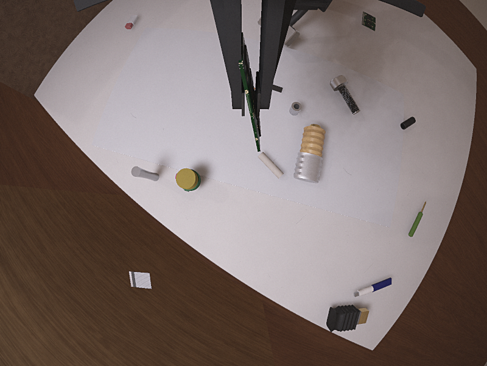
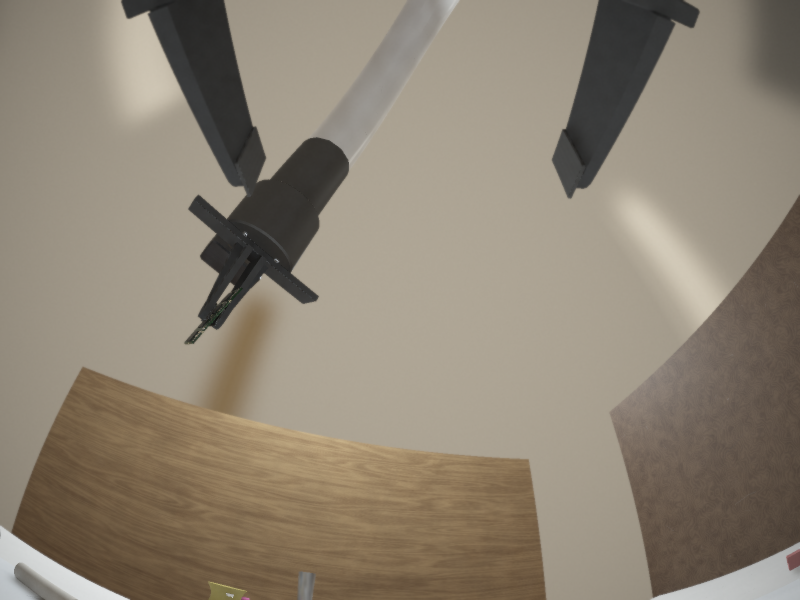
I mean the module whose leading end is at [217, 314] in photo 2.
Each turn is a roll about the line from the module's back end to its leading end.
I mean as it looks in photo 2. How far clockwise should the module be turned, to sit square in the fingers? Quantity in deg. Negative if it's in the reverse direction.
-10.1
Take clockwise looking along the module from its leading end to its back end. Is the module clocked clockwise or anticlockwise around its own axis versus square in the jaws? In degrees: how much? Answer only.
Clockwise, 10.1°
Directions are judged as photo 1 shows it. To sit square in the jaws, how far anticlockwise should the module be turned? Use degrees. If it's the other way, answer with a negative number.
-10.1
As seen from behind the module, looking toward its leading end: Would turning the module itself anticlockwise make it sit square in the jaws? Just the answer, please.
No
